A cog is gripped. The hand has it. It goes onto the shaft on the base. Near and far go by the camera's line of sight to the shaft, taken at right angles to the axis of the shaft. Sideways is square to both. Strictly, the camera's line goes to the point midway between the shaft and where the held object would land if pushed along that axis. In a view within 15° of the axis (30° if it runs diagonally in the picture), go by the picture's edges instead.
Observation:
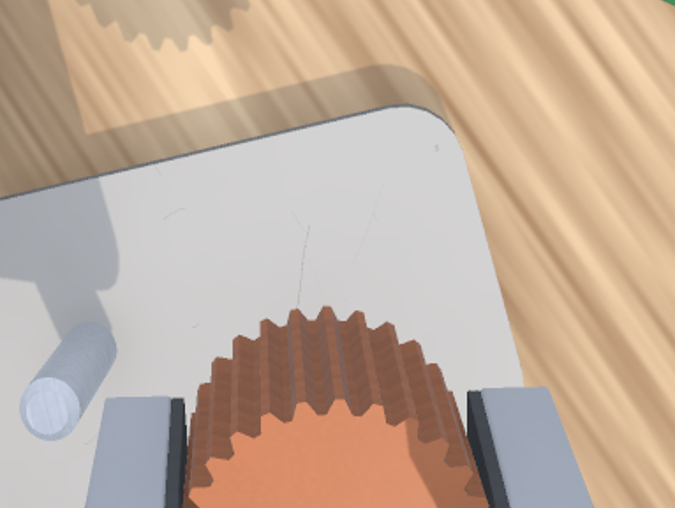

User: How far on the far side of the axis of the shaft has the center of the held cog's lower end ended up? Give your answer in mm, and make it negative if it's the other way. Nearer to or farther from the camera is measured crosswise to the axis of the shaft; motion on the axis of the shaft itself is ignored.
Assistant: -16
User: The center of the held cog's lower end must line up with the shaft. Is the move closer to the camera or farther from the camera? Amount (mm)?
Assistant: 16 mm farther
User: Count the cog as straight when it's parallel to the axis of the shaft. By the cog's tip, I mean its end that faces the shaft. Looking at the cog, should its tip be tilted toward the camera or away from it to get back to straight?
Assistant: away
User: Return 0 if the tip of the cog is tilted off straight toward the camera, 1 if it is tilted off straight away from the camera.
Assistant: 0
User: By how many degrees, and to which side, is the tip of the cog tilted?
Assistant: 8° to the left
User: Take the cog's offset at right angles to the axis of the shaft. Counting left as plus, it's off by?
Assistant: -35 mm
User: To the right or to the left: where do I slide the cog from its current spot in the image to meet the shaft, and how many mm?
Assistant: To the left, 35 mm
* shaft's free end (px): (47, 412)
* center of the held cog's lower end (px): (324, 436)
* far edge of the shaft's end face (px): (39, 432)
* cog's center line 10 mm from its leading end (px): (329, 481)
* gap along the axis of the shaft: 8 mm
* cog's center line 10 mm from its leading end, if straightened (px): (321, 469)
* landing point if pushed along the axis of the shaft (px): (327, 413)
